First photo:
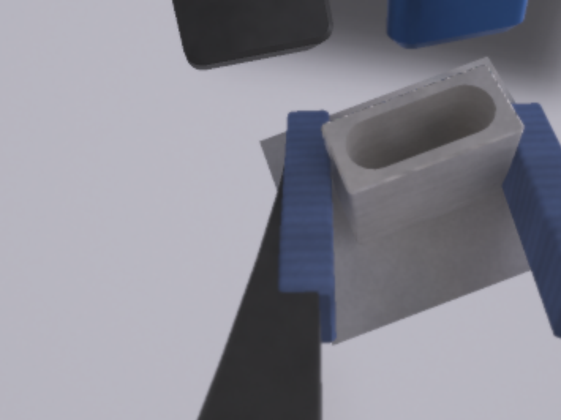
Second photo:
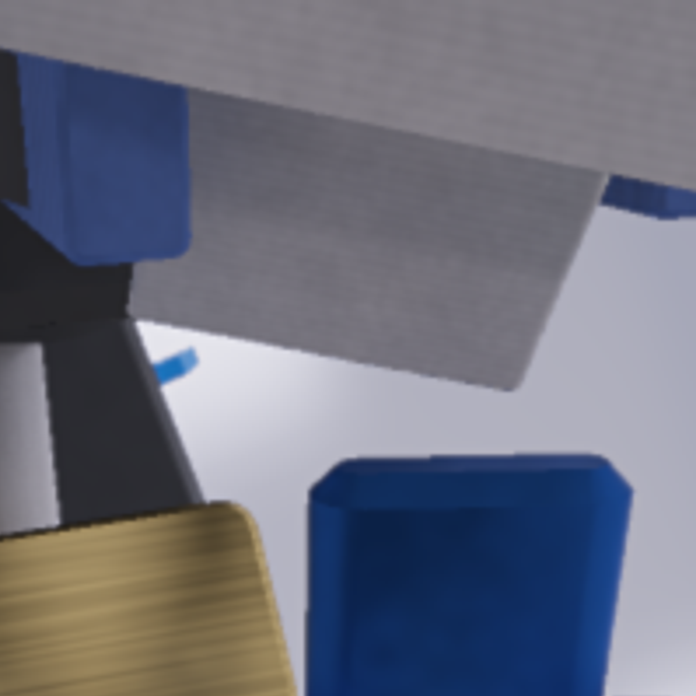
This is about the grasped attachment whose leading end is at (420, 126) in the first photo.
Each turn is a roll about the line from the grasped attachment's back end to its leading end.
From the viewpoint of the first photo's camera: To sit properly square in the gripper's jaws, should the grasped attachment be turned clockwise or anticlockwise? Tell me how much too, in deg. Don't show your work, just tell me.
Clockwise, 18°

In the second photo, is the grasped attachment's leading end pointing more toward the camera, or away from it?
Away
